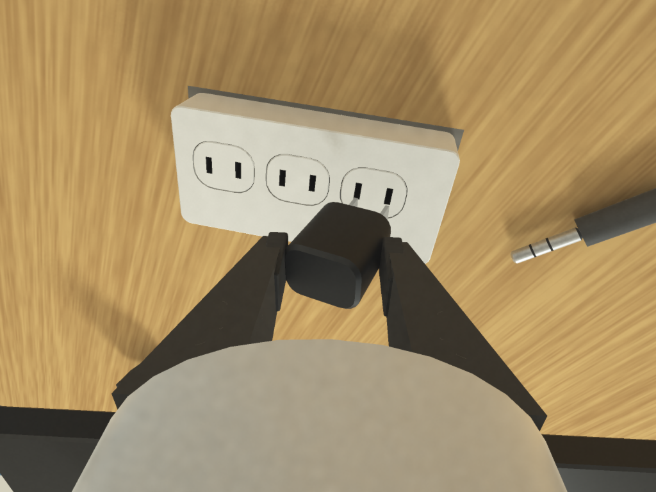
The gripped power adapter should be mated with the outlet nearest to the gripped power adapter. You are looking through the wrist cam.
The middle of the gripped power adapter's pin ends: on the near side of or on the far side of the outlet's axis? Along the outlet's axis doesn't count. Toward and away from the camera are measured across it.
Far side

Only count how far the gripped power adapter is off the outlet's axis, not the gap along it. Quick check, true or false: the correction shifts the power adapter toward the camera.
True

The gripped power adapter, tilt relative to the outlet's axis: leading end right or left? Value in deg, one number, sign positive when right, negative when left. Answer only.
+15

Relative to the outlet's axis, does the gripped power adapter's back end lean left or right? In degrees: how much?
Left, 15°

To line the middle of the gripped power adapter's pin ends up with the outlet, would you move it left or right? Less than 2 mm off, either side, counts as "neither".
neither

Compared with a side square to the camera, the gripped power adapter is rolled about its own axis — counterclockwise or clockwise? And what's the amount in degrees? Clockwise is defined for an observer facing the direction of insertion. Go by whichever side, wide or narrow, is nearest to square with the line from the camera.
Counterclockwise, 26°

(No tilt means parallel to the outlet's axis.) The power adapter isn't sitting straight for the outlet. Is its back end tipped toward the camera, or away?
Away

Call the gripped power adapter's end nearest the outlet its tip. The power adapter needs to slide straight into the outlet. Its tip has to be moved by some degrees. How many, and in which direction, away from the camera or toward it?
4 degrees, away from the camera.

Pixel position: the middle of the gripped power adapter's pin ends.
(371, 208)

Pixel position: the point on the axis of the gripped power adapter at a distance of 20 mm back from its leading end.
(352, 235)

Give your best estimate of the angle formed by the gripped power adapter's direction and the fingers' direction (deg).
23°

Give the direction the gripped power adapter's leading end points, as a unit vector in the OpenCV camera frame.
[0.42, -0.54, 0.73]

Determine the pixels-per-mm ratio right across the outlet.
2.5

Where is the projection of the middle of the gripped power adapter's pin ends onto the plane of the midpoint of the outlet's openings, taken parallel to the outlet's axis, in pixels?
(373, 195)
